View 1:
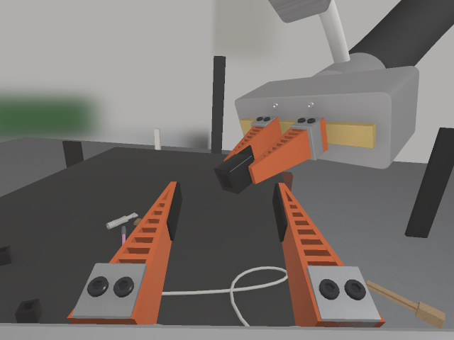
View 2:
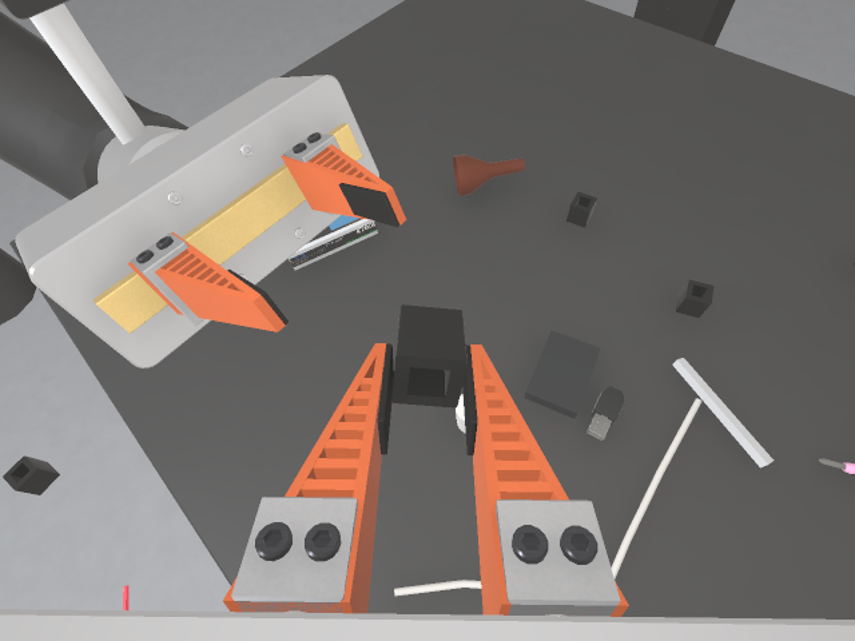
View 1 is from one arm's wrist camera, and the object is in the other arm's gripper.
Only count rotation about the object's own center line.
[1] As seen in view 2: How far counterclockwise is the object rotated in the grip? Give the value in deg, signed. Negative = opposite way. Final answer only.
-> -6
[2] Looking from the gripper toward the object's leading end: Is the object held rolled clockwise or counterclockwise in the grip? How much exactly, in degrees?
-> Clockwise, 6 degrees
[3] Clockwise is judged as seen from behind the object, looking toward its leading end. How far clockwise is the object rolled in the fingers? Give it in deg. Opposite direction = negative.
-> 6
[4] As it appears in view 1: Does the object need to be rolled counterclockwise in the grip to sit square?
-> No
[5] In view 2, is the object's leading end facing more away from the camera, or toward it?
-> Away
